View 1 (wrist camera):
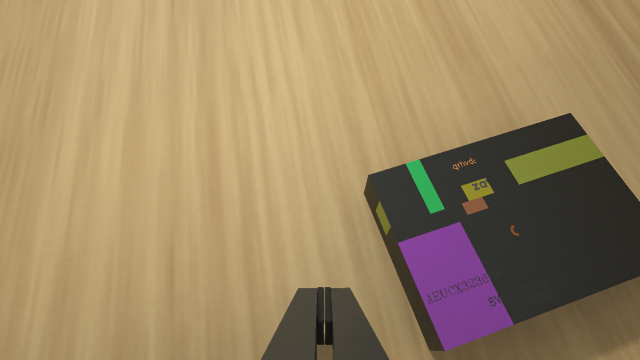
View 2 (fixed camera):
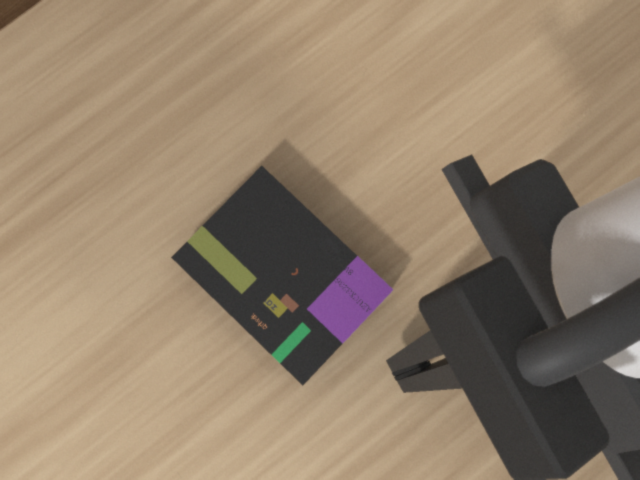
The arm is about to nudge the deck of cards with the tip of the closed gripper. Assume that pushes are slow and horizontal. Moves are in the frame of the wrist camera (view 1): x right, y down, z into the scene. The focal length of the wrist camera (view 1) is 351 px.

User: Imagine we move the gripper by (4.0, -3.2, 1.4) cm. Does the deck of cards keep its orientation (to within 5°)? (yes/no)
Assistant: no

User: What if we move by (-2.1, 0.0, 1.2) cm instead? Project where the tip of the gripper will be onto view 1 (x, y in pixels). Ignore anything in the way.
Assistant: (266, 286)
